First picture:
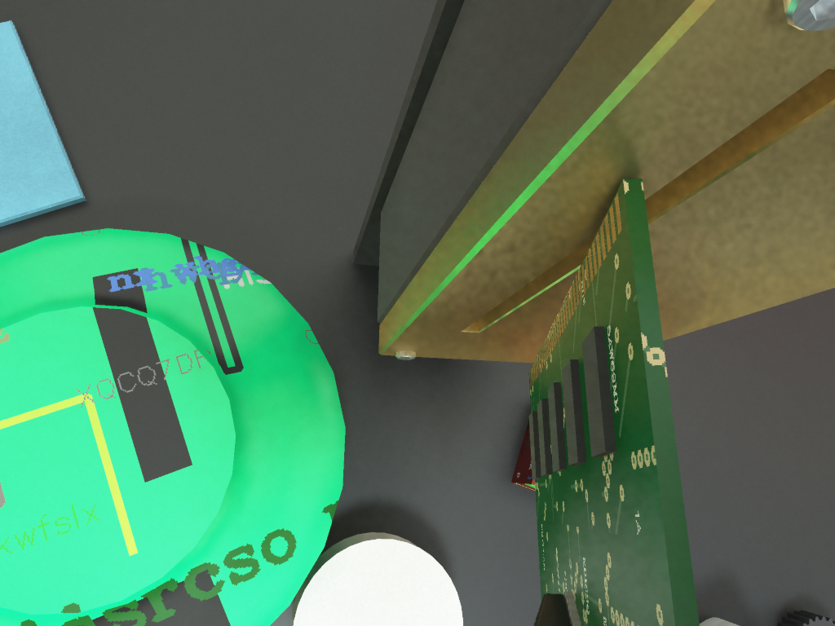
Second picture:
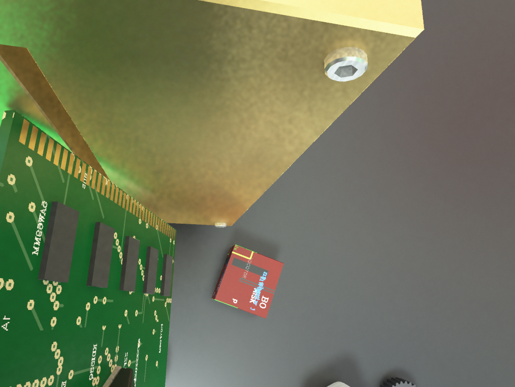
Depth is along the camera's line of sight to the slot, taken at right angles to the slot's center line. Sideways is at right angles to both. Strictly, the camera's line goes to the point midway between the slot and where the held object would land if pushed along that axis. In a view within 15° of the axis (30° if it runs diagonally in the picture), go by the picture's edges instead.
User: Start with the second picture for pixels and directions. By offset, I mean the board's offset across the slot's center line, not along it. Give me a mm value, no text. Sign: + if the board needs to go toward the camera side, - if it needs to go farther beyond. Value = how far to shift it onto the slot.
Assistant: 12

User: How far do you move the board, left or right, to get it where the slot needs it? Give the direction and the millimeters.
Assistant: 8 mm left

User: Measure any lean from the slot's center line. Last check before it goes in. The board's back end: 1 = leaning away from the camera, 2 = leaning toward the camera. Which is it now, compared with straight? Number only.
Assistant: 2

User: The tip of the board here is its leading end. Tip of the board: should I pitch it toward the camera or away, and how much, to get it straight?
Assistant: Toward, 4°

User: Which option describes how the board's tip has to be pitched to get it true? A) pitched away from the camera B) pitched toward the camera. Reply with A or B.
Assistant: B
